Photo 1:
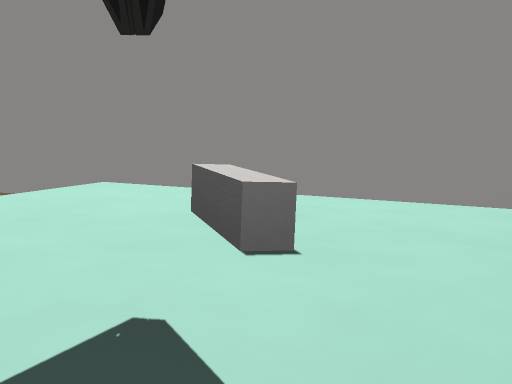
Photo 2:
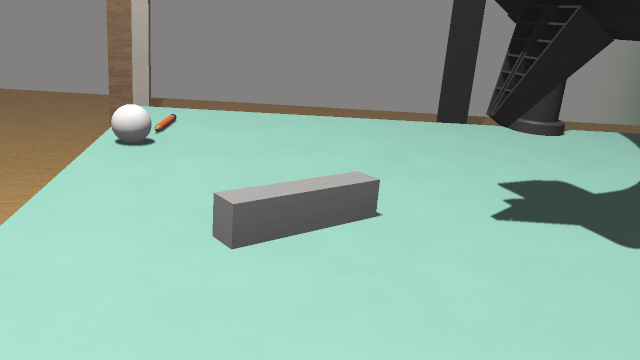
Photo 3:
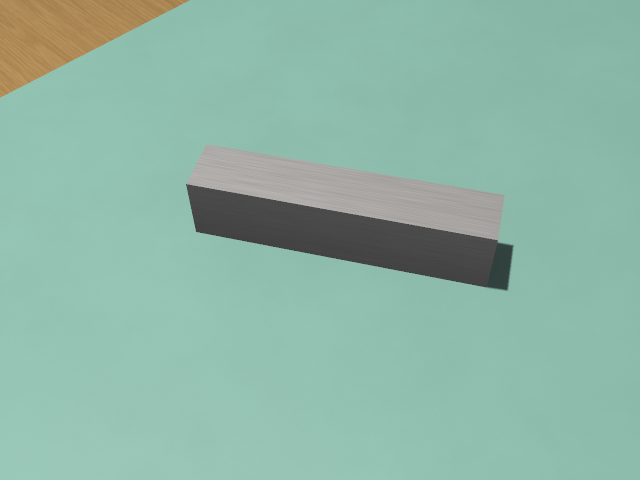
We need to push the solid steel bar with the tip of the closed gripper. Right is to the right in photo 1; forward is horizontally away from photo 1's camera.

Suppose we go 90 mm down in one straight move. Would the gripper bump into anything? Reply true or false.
true
